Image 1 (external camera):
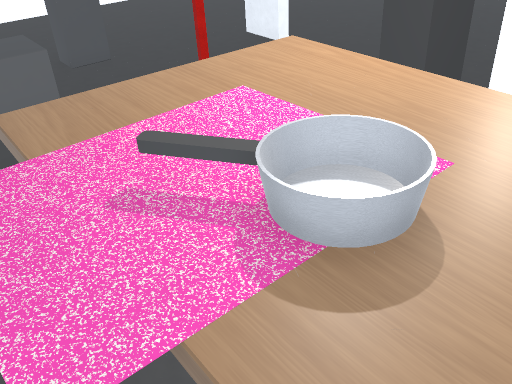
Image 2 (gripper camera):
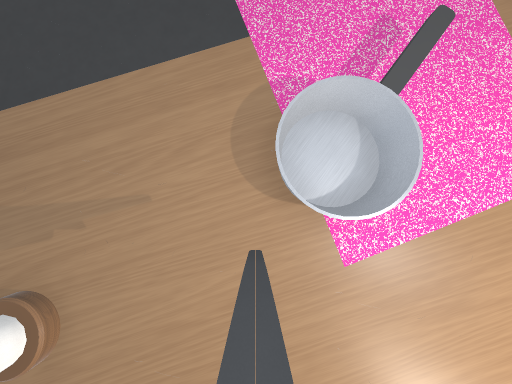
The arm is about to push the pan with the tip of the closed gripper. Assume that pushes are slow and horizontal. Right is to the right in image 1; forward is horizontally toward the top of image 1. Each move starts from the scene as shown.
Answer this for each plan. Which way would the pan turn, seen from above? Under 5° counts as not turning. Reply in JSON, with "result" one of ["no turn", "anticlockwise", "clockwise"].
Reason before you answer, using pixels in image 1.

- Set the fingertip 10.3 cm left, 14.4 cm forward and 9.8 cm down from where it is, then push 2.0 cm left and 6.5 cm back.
Center of mass: (332, 183)
Path: (346, 144) to (335, 177)
The line of the push goes through the center of mass.
That leaves almost no lever to turn it.
Answer: {"result": "no turn"}

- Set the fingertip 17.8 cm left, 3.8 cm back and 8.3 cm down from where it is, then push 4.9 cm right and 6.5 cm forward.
Center of mass: (332, 183)
Path: (281, 244) to (337, 192)
Looking along the push, its line passes 2.0 cm right of the center of mass.
Pushing on the right turns it counterclockwise.
Answer: {"result": "anticlockwise"}
